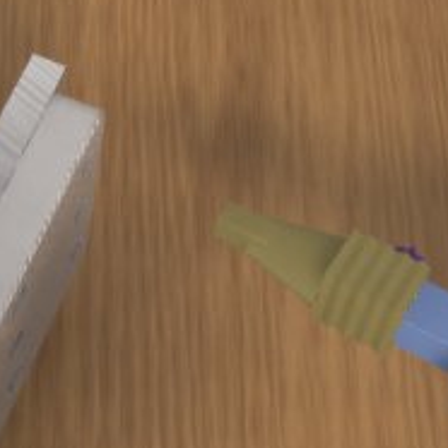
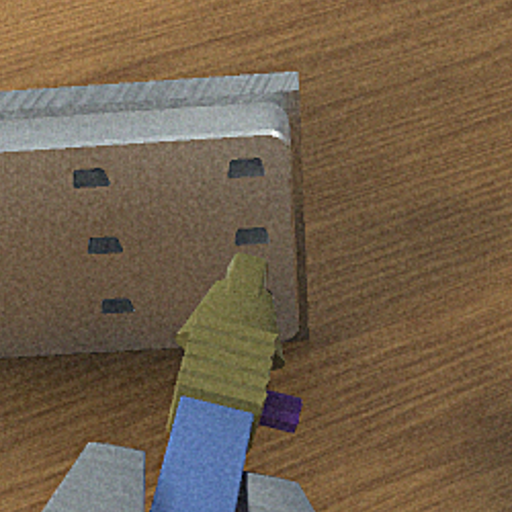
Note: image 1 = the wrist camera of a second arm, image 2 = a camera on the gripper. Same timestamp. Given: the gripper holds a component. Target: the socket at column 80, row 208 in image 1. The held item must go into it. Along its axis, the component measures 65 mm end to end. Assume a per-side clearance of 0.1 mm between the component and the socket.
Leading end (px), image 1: x=222, y=216
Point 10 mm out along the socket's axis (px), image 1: x=130, y=228
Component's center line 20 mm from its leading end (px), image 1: x=326, y=269
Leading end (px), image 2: x=249, y=264
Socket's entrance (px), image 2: x=251, y=236
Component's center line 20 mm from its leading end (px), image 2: x=230, y=345
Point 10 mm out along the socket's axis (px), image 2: x=253, y=271
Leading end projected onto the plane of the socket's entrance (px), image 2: x=246, y=168
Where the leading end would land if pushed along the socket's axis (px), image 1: x=86, y=163
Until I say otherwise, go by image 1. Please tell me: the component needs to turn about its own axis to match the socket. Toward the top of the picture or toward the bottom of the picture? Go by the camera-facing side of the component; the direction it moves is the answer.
Down
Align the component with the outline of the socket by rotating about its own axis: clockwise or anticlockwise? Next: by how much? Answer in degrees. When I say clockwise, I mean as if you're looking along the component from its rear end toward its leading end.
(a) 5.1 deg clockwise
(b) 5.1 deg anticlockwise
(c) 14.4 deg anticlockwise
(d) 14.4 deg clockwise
c
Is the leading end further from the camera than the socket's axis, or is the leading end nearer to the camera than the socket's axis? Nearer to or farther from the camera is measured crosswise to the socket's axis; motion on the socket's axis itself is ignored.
Nearer
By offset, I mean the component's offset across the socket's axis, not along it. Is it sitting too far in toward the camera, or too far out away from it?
Too far in toward the camera
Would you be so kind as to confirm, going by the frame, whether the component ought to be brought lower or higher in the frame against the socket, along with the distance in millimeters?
Lower, 8.1 mm
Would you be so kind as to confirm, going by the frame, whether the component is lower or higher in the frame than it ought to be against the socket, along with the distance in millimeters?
Higher, 8.1 mm
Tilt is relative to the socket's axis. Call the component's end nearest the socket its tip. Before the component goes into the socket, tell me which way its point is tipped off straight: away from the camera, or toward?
Away
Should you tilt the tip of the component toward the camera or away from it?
toward
